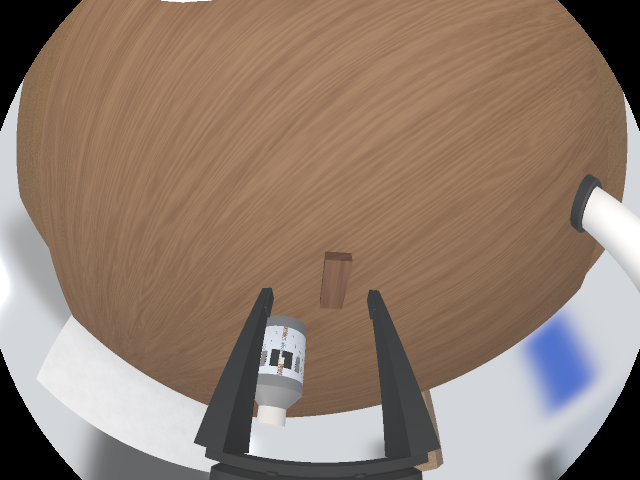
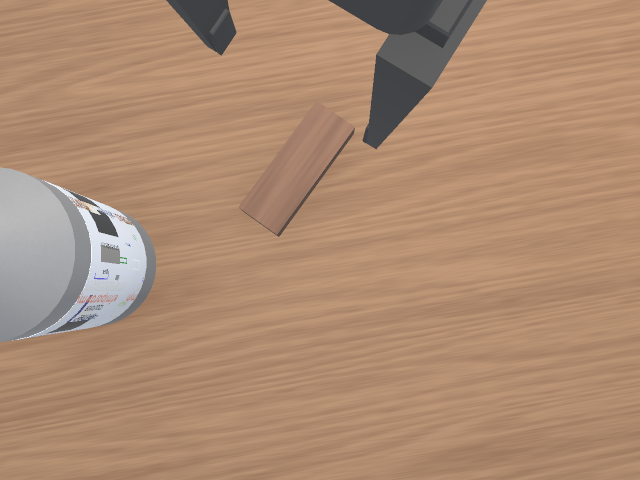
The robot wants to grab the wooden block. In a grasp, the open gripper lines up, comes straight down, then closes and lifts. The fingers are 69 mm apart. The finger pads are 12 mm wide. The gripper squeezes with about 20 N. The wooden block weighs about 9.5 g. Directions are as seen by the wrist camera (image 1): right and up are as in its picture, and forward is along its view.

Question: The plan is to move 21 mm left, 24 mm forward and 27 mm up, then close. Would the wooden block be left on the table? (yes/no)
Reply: yes

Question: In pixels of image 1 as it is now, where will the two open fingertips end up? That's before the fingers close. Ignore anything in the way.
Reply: (254, 253) and (337, 255)

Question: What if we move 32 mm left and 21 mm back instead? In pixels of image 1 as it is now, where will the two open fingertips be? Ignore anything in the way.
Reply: (220, 297) and (324, 304)

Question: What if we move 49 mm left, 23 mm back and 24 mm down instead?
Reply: (203, 327) and (298, 338)
